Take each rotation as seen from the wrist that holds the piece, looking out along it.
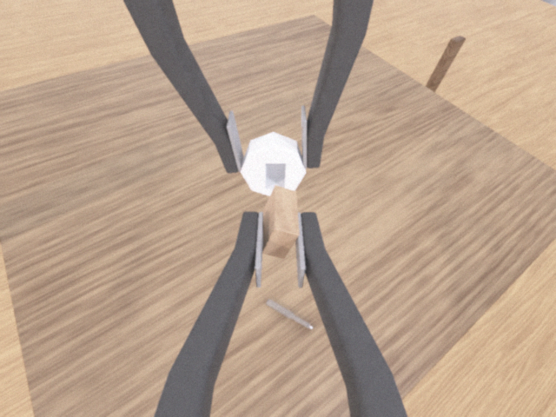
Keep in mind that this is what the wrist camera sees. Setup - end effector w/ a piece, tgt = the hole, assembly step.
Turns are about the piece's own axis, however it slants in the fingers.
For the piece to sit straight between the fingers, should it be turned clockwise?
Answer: No

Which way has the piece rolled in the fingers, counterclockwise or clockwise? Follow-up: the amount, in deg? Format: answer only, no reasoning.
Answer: 20 deg clockwise
